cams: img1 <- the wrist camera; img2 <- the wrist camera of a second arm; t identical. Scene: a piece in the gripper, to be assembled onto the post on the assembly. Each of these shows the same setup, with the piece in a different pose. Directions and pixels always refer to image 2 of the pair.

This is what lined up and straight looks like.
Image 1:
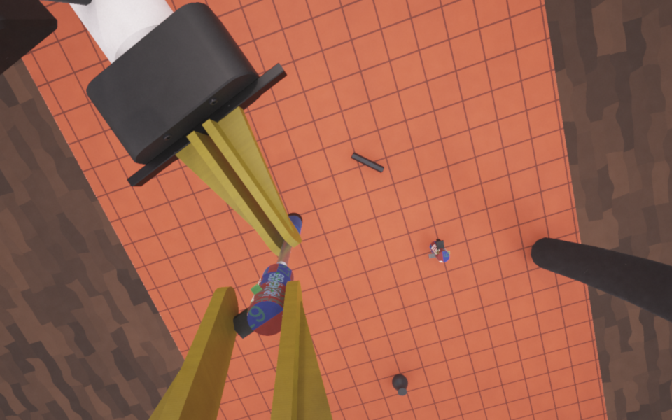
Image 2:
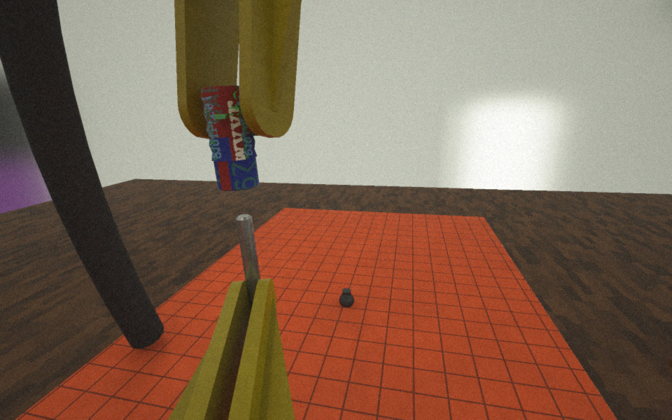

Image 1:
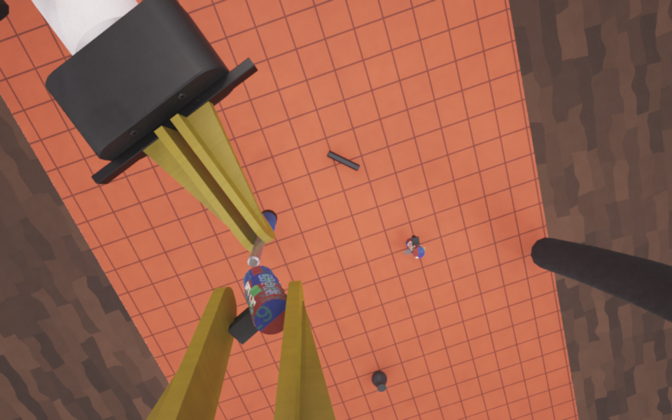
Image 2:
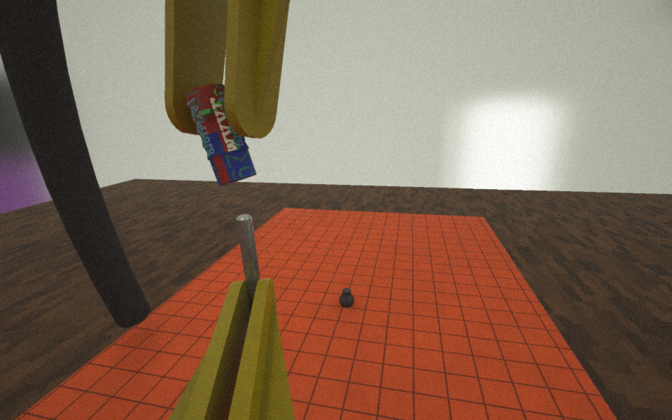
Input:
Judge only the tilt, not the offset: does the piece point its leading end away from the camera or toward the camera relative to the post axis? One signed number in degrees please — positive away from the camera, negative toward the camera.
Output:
-11.6
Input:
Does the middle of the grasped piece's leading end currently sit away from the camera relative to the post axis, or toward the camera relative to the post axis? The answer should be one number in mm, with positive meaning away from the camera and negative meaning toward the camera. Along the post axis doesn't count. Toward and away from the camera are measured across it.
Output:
5.6
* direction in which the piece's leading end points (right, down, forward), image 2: [0.30, 0.94, 0.14]

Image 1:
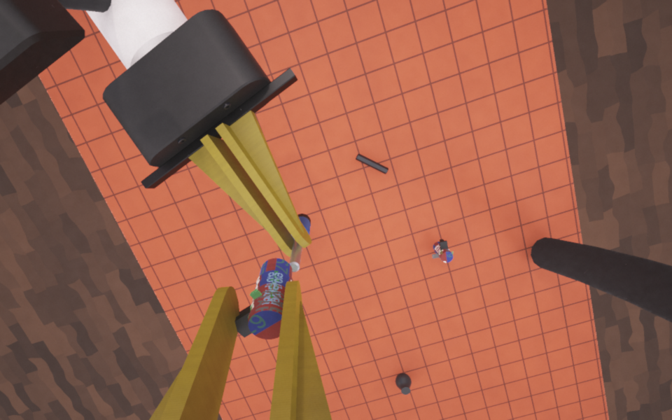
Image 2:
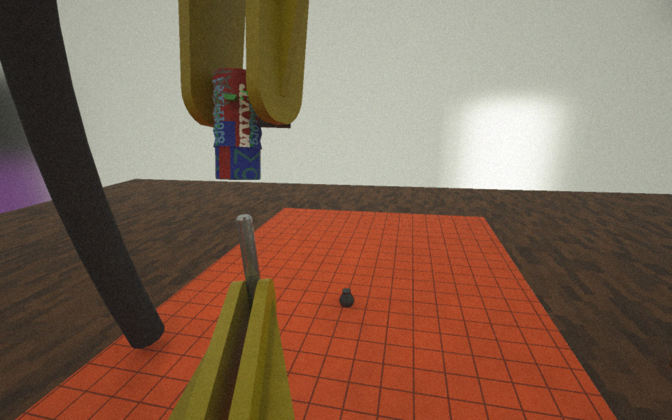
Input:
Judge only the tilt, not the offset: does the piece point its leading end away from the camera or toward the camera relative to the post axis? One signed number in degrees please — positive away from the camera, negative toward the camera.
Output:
-8.4
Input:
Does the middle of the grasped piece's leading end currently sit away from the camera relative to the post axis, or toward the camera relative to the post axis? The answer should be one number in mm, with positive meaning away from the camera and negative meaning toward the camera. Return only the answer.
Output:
-8.9
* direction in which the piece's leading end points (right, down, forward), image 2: [-0.02, 0.99, 0.11]
